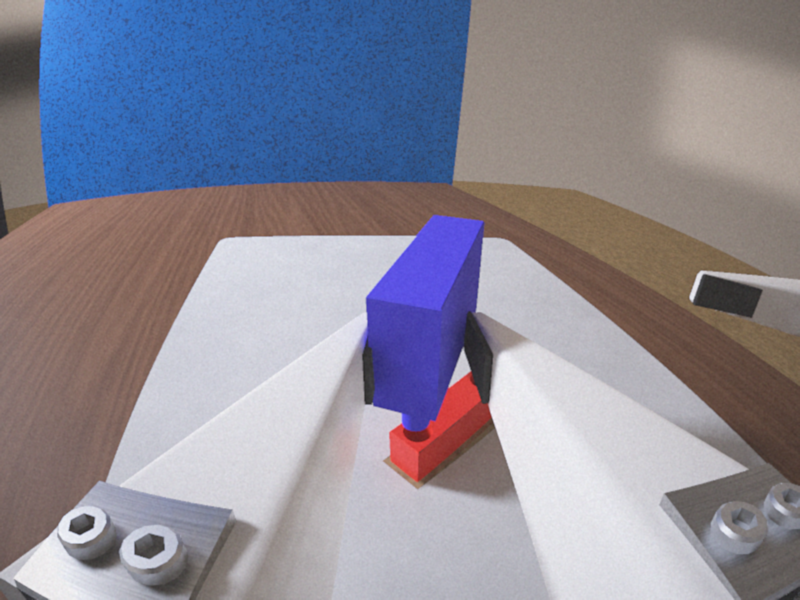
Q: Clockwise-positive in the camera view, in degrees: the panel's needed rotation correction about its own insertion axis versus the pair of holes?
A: 26°
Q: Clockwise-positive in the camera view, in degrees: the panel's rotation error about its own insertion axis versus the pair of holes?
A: -26°
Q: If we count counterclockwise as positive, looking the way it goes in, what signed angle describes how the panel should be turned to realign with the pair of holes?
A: -26°
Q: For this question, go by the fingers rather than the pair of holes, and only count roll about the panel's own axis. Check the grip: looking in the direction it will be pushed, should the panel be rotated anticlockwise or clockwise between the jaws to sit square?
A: It should be rotated anticlockwise between the jaws.
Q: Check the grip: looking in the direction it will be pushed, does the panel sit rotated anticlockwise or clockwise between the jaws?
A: It sits rotated clockwise between the jaws.
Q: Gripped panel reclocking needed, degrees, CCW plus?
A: +19°
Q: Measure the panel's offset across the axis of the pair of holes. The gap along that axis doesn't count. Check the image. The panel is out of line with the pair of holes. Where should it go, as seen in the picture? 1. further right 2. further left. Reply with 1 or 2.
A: 1
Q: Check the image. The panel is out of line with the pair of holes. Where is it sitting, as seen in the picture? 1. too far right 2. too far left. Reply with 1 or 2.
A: 2
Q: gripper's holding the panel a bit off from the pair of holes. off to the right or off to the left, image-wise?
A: to the left
